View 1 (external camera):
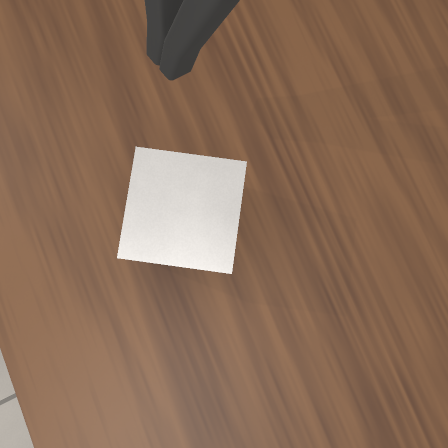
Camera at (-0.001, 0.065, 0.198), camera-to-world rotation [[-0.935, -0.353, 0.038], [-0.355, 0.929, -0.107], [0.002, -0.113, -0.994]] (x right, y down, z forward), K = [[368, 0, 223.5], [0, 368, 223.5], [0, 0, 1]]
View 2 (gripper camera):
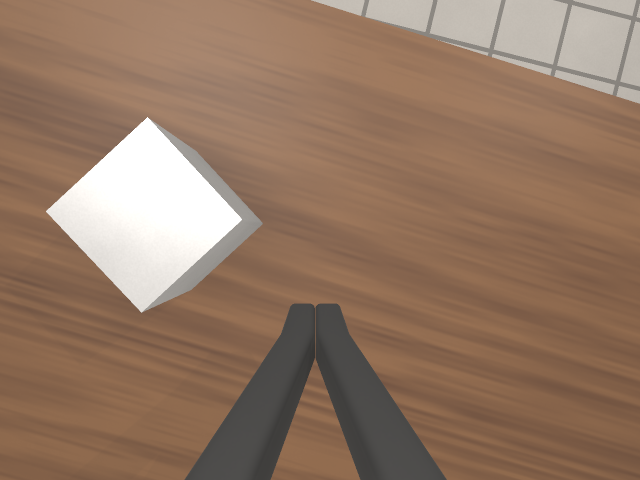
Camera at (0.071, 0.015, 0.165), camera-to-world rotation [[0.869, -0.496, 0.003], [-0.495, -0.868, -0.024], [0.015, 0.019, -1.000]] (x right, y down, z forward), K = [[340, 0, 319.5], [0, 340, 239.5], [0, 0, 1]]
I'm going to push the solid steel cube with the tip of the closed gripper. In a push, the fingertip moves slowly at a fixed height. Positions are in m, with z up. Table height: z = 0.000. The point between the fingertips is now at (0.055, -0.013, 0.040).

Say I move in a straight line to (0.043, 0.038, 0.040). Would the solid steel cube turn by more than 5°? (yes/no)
yes

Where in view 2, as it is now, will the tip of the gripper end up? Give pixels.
(216, 214)
